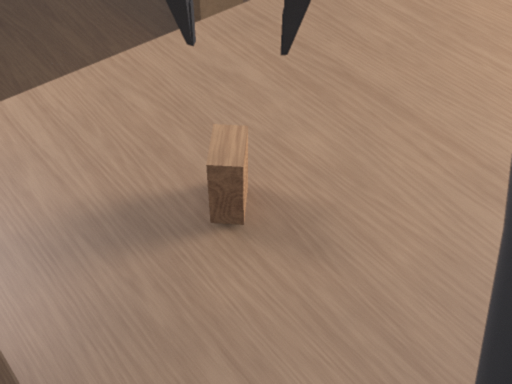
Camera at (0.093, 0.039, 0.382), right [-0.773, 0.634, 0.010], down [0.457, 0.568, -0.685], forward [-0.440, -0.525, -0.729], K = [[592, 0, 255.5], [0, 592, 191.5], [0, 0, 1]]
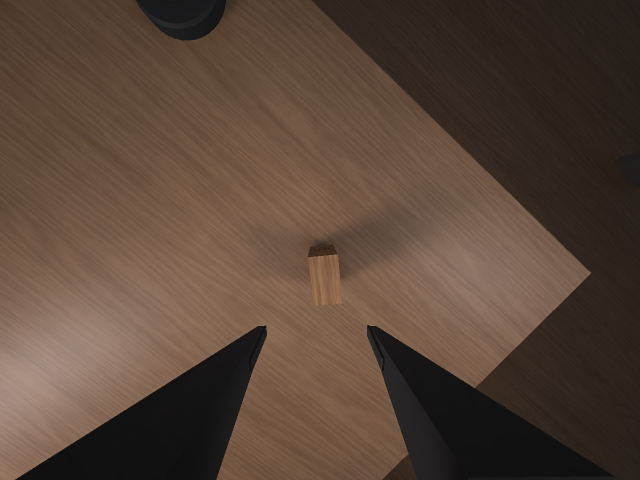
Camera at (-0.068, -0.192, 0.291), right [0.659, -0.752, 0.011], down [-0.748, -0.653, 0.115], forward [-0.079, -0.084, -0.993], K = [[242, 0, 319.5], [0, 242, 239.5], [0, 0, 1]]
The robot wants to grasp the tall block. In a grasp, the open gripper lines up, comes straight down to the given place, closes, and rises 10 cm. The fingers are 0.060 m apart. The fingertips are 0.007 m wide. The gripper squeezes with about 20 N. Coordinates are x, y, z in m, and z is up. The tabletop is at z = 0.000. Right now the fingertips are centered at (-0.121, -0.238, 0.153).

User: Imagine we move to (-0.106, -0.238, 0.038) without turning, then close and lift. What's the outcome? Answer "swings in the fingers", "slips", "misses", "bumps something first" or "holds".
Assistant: holds
